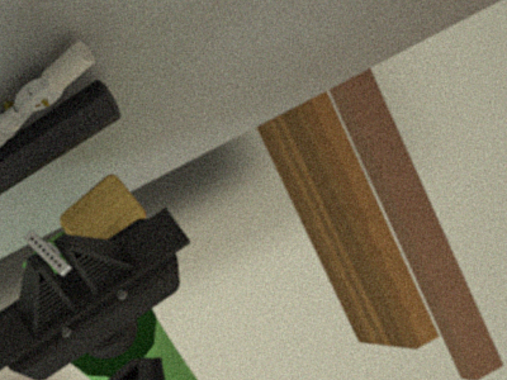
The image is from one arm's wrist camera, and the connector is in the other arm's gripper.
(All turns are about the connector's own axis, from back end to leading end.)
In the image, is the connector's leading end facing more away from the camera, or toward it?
toward
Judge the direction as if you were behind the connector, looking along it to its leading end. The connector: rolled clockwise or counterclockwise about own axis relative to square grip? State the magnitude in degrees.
clockwise, 12°
